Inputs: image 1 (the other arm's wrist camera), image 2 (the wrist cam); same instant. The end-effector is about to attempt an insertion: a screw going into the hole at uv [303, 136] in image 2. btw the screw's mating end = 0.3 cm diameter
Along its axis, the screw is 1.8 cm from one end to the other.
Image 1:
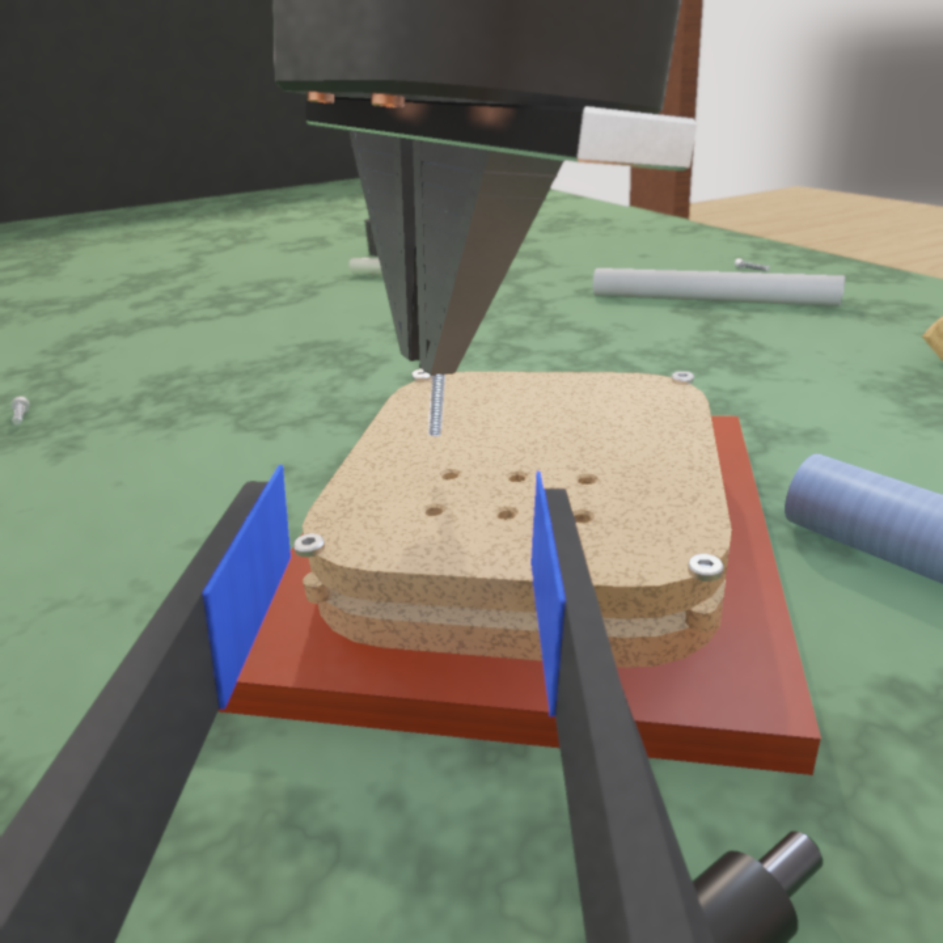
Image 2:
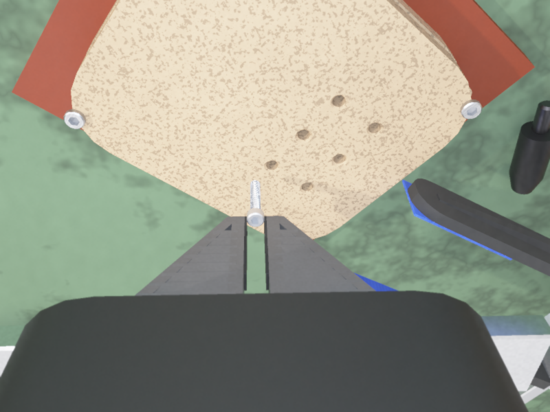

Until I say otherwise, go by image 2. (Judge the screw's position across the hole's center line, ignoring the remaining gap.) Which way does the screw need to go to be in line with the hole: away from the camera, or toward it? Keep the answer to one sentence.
It needs to go toward the camera.
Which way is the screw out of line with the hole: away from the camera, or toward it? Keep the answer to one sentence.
It is out of line away from the camera.
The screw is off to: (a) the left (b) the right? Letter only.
a
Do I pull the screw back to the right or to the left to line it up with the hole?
right
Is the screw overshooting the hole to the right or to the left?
left
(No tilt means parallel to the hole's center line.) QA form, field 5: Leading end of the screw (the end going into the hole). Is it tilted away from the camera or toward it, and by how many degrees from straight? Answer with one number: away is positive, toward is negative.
10°
